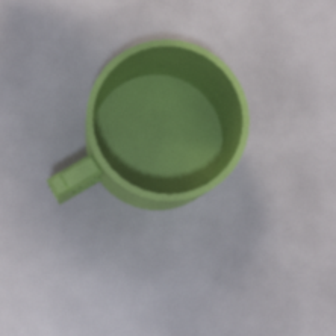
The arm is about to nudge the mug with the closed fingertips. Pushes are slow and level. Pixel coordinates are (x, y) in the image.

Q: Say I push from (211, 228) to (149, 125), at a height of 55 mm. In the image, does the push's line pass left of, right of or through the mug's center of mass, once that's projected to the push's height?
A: Through it

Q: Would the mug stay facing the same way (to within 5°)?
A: Yes
